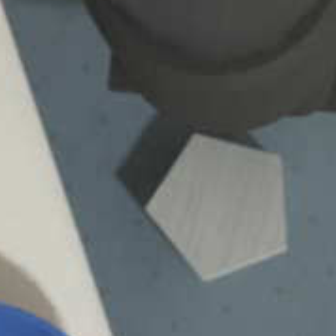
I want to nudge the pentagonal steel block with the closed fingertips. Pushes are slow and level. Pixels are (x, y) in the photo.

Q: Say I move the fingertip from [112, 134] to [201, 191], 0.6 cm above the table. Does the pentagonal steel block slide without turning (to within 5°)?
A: Yes
